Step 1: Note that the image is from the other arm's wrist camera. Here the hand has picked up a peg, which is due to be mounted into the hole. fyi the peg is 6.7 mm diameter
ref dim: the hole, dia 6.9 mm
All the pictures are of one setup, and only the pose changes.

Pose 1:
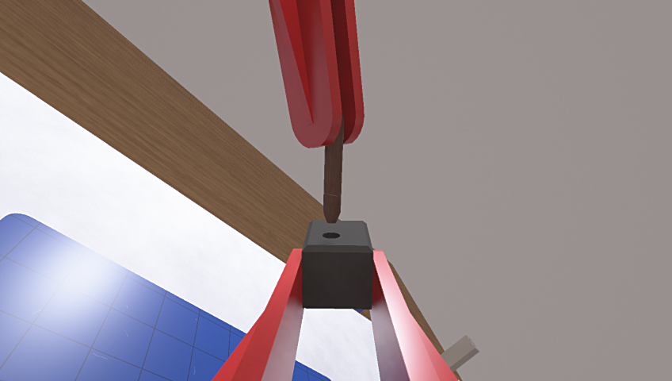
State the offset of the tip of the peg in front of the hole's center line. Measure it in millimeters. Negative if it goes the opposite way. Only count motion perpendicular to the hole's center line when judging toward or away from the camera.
0
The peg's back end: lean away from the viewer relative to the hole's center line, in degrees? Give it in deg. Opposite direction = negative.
2.1
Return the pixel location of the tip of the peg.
(331, 222)
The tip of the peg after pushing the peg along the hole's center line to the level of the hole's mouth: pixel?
(331, 235)
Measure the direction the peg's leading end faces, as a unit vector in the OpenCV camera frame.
[-0.03, 0.98, 0.19]
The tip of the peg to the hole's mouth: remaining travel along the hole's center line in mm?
5 mm

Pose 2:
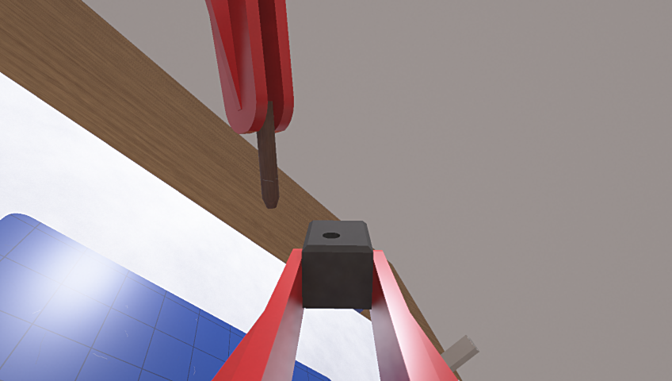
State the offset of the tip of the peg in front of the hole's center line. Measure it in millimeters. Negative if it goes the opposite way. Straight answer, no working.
-6
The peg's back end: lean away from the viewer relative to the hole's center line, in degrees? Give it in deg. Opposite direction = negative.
0.8
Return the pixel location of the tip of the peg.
(271, 207)
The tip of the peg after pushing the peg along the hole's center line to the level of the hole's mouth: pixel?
(272, 231)
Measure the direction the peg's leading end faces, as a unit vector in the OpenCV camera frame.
[0.04, 0.98, 0.21]
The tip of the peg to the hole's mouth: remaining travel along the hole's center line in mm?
10 mm
